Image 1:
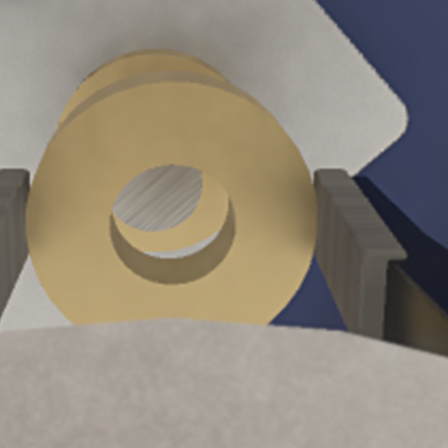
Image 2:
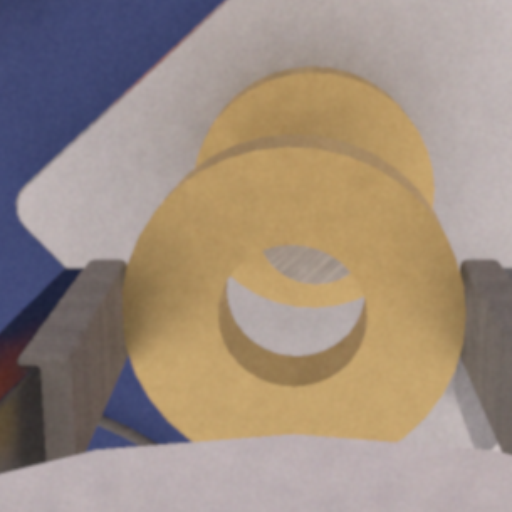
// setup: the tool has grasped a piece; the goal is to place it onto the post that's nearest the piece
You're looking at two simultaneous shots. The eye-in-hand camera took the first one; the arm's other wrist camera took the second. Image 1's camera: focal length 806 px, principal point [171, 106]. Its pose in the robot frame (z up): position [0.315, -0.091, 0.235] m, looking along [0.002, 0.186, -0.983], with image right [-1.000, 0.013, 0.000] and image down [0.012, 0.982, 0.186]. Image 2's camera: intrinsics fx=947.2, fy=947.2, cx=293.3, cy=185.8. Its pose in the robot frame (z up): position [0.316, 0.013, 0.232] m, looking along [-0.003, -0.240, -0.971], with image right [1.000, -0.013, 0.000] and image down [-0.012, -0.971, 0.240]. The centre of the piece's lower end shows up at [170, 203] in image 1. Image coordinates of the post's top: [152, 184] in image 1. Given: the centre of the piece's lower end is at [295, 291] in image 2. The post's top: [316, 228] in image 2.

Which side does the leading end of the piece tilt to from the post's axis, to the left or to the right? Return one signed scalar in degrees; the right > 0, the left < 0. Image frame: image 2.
2

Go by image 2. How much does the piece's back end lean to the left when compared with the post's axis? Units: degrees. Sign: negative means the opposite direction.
2

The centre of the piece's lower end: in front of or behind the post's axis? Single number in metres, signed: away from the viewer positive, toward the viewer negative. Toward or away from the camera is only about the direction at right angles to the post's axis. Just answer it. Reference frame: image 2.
0.003

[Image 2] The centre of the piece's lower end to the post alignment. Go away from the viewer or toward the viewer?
Toward

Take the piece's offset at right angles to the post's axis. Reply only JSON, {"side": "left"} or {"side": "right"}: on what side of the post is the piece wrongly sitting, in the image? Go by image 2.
{"side": "left"}

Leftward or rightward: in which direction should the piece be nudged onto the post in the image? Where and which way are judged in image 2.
Rightward

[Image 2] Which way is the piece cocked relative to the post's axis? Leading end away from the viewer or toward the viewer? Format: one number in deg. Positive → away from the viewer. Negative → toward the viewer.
2

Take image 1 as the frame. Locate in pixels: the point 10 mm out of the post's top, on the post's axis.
[151, 197]

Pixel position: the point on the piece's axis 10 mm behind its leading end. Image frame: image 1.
[172, 220]

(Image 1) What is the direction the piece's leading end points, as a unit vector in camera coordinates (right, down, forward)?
[-0.04, -0.21, 0.98]

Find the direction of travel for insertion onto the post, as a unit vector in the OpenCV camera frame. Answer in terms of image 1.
[0.00, -0.19, 0.98]

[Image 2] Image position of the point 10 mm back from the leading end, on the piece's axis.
[293, 311]

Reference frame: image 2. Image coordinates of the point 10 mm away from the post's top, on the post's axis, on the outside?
[317, 244]

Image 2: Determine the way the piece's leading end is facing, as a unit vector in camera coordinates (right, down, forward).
[0.04, -0.21, 0.98]

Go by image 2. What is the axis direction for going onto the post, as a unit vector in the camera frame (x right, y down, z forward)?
[0.00, -0.24, 0.97]

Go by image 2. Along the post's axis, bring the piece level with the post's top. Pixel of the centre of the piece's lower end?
[295, 245]

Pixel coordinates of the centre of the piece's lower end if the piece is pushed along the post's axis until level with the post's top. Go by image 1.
[170, 169]
